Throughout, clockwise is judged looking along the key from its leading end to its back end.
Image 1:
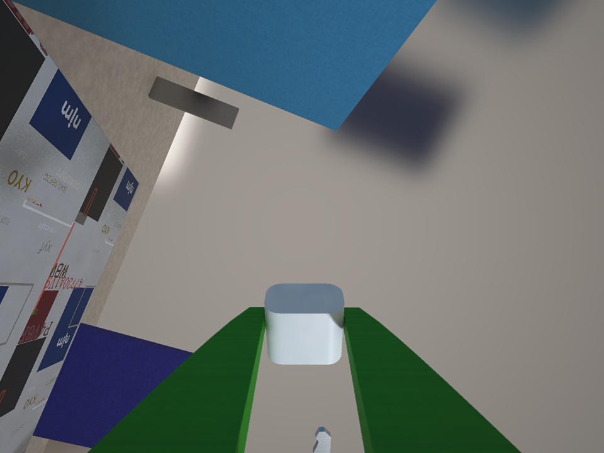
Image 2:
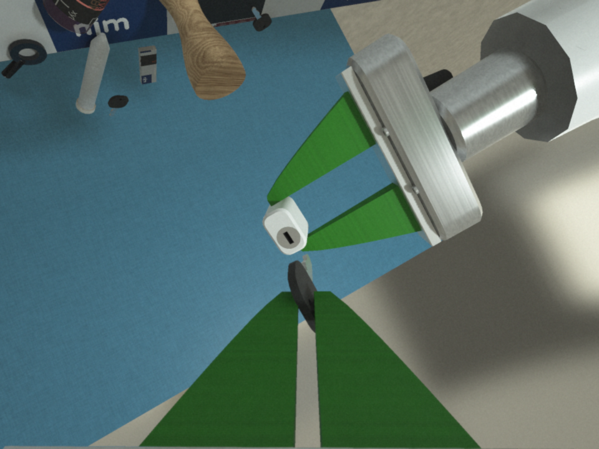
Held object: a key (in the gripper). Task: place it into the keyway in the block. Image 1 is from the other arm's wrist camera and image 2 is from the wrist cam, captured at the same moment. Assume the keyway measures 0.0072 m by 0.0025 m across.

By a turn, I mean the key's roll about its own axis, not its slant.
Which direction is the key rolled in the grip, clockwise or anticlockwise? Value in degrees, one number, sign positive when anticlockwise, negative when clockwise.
-26
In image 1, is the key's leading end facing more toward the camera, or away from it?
toward
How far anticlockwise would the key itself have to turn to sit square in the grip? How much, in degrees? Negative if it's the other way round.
26
